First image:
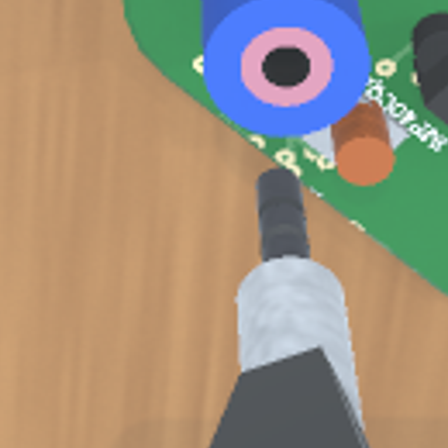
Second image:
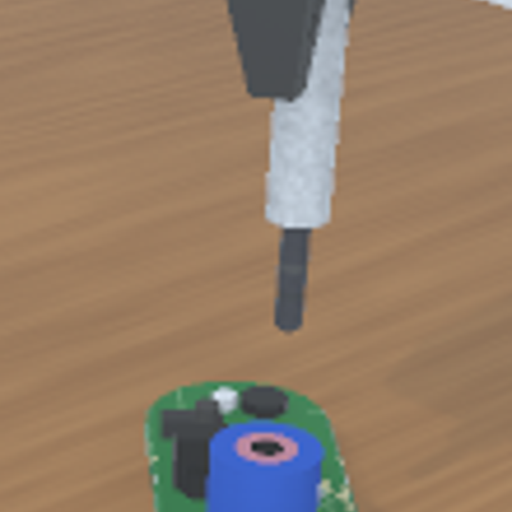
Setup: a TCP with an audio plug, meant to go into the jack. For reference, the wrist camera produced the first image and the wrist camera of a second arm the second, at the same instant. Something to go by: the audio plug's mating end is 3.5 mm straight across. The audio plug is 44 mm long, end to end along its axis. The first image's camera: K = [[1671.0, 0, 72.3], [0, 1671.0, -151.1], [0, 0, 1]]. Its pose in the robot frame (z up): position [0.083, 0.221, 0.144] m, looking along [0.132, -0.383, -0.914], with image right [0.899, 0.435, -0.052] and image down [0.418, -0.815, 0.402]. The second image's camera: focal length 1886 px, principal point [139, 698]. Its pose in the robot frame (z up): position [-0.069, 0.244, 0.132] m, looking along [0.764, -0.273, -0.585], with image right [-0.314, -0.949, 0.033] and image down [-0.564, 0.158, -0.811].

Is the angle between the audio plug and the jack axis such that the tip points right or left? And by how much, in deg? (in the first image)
0°
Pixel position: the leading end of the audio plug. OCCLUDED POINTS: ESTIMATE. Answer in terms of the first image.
[278, 182]
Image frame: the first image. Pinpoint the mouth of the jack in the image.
[286, 66]
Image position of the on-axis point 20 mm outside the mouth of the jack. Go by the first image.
[303, 205]
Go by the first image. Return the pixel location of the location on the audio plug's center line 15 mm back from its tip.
[291, 310]
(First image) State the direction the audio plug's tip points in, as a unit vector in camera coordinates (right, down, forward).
[0.05, -0.40, 0.91]
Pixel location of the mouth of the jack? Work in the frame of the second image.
[266, 448]
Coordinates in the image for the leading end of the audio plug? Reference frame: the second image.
[287, 327]
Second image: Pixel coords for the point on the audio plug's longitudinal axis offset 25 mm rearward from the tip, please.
[305, 123]
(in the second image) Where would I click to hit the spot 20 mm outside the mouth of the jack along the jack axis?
[278, 300]
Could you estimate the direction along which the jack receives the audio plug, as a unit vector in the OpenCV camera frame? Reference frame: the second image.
[-0.03, 0.81, 0.58]
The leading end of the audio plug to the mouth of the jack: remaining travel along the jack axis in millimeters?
17.1 mm
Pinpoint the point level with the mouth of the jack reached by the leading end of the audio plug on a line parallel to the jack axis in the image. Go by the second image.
[277, 452]
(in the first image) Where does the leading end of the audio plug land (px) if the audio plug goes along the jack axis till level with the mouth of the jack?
[266, 66]
